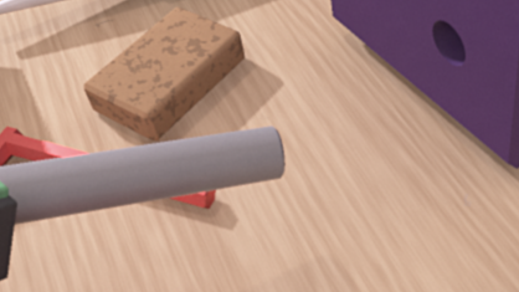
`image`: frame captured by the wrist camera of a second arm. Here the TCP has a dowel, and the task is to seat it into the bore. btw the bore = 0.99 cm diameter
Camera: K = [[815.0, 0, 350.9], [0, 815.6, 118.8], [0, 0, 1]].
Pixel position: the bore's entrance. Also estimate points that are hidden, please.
x=448, y=43
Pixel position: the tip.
x=278, y=151
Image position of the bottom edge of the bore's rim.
x=461, y=65
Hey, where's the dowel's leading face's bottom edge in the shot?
x=282, y=175
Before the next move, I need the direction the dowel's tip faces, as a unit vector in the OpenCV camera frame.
[0.93, -0.14, 0.33]
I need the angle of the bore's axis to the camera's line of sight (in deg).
60
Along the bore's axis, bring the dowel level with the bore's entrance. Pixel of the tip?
x=450, y=52
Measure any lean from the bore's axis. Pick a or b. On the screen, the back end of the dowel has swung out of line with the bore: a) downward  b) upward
b
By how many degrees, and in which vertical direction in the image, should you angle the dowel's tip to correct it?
20° up
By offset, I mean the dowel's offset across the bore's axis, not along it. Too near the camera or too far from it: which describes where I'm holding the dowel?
Too far from it.
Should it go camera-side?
Yes.
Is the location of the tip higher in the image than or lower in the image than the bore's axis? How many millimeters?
1.7 mm lower
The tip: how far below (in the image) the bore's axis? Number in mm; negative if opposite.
1.7
